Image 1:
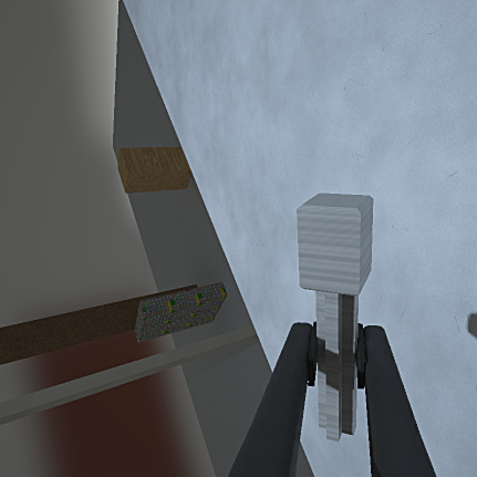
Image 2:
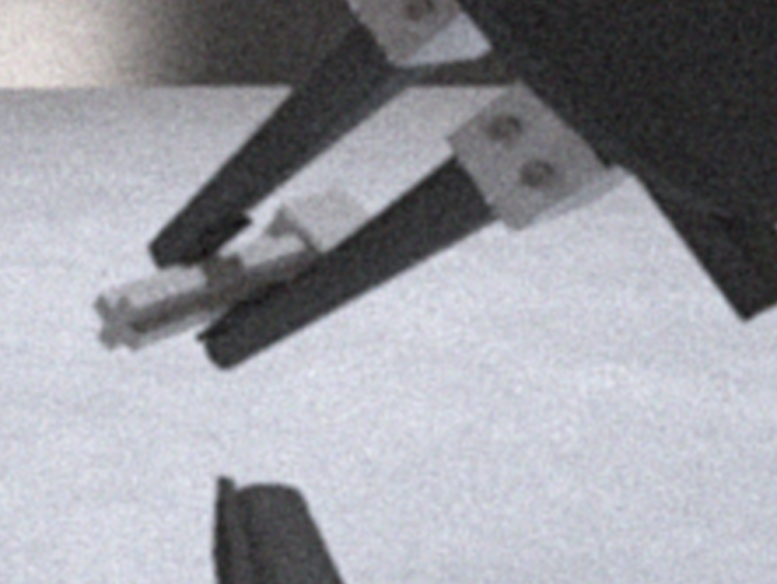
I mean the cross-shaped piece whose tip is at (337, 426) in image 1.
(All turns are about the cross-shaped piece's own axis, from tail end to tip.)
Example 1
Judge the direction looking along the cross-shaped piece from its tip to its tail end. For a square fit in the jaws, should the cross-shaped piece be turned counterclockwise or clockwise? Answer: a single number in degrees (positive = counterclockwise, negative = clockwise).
-15
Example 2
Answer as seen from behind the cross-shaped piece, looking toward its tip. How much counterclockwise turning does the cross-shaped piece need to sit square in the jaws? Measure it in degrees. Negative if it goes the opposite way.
15
